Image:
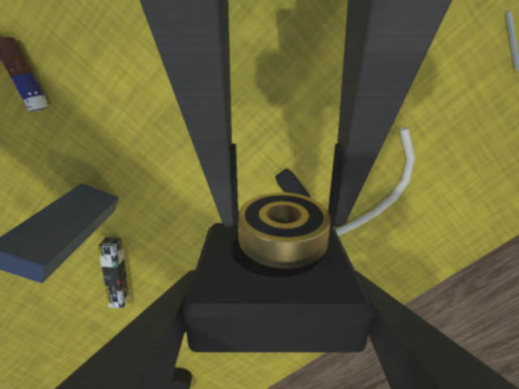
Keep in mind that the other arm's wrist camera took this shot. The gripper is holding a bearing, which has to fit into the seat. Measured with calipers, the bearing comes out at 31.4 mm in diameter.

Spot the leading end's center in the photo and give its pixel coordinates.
(282, 237)
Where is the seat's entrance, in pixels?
(276, 246)
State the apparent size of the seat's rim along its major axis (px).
90
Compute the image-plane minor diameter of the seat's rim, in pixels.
51
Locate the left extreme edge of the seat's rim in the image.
(232, 244)
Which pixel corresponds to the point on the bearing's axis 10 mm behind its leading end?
(283, 213)
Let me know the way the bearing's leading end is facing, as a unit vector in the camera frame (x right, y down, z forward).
[0.00, 0.88, 0.48]
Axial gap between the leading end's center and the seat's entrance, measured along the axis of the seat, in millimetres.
4 mm
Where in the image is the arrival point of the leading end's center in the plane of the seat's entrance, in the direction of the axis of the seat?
(282, 246)
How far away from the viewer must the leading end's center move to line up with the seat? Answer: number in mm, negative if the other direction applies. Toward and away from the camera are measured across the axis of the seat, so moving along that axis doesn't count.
-1
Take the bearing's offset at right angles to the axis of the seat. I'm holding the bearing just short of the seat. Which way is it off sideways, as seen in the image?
Right.
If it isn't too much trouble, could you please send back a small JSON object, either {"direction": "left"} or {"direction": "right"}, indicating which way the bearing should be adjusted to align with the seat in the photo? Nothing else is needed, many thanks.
{"direction": "left"}
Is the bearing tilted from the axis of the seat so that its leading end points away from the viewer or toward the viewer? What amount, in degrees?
5.2° away
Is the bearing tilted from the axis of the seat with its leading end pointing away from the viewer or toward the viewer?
Away
